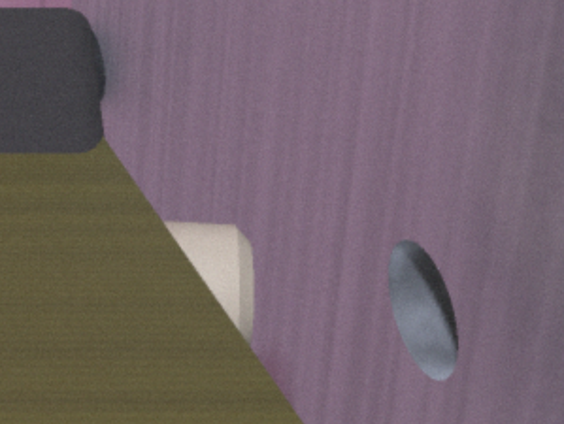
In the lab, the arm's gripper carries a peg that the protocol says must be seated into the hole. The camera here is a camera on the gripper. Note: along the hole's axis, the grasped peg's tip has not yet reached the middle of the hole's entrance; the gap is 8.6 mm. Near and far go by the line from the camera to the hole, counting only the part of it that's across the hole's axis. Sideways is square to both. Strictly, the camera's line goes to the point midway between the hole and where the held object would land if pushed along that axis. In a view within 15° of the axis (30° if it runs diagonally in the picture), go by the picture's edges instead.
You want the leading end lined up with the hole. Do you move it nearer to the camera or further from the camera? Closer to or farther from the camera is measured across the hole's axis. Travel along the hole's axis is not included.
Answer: Nearer
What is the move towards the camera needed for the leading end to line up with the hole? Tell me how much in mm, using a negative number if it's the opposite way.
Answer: 1
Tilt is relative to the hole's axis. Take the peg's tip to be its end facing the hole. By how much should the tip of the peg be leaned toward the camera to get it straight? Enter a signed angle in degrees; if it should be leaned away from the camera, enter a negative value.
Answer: -15°
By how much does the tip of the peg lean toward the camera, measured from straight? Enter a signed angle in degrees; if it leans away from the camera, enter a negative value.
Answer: 15°
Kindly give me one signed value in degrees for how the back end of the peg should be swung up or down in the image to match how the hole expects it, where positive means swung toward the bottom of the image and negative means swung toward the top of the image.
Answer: +14°
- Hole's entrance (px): [421, 309]
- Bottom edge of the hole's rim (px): [441, 380]
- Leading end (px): [249, 294]
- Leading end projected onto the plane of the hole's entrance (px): [403, 263]
